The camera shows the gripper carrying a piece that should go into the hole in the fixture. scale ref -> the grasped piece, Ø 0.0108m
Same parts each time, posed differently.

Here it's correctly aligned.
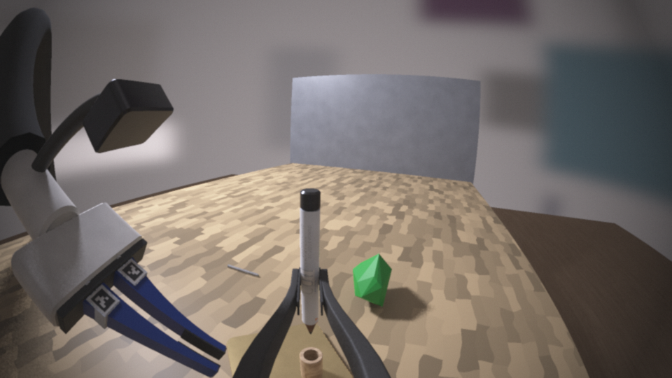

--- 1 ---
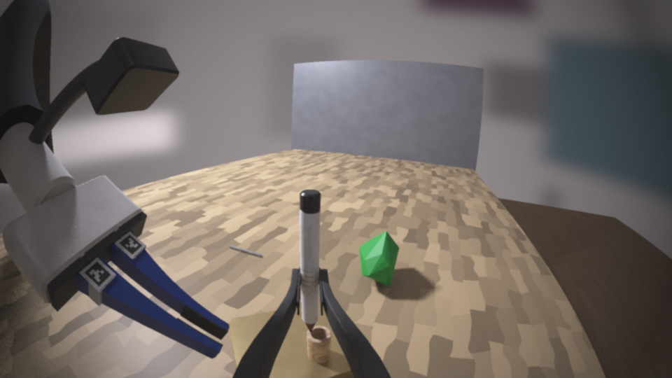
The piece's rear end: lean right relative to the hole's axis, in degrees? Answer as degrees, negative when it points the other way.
0
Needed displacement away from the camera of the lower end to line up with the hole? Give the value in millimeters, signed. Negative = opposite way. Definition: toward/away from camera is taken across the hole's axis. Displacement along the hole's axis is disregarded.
0.4
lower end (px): (310, 331)
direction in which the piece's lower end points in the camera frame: [-0.04, 0.96, 0.27]
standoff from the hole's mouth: 2.3 mm

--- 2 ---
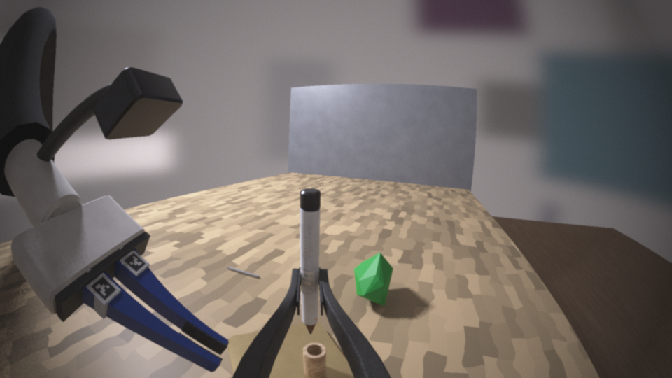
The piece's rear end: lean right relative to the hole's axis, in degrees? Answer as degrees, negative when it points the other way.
0
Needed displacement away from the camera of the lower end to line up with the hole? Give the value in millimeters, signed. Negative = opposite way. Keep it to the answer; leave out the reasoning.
0.9
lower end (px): (310, 333)
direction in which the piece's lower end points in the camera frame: [-0.04, 0.97, 0.23]
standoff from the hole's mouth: 17.9 mm

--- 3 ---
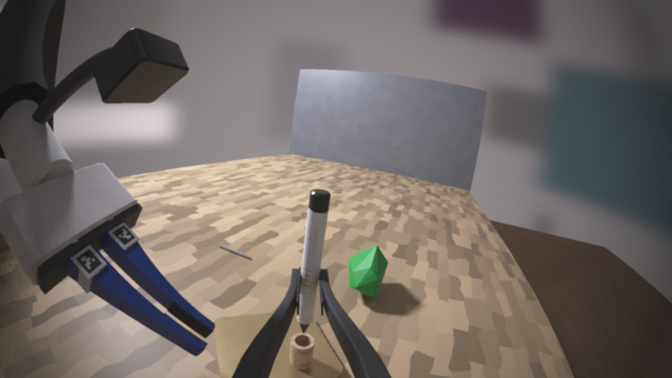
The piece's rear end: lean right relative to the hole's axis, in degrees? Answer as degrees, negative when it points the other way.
0
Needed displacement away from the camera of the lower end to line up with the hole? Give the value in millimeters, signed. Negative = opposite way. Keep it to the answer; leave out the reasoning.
-0.1
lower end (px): (303, 332)
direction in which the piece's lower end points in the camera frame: [-0.14, 0.96, 0.23]
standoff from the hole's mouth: 8.4 mm
